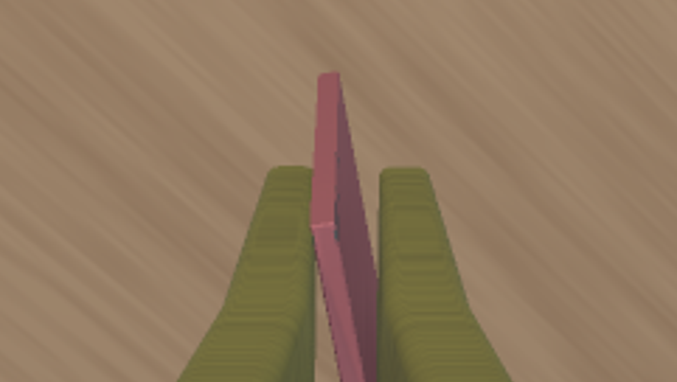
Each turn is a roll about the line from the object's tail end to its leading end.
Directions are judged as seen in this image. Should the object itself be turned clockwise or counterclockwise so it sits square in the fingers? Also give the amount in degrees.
10 deg clockwise

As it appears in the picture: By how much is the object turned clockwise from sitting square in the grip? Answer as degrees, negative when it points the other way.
-10
